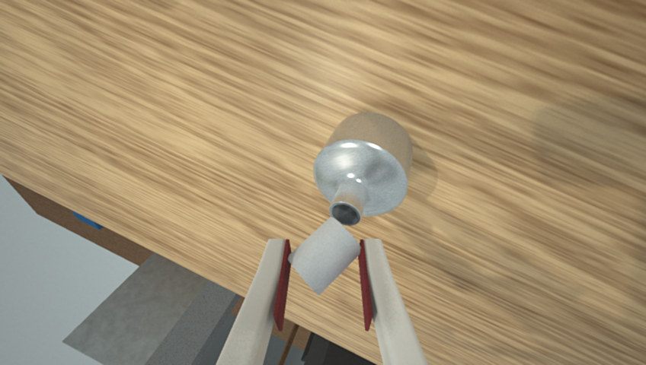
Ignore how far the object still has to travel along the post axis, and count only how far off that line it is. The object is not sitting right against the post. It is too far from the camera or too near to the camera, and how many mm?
Too far from the camera, by 3.6 mm.
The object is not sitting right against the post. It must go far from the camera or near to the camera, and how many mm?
Near to the camera, by 3.6 mm.
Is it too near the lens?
No
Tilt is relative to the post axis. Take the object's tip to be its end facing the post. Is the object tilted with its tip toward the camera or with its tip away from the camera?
It's tilted 28° with its tip toward the camera.
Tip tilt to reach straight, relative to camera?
28° away from the camera.
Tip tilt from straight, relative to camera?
28° toward the camera.
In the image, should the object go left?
Yes
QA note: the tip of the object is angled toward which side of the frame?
Right
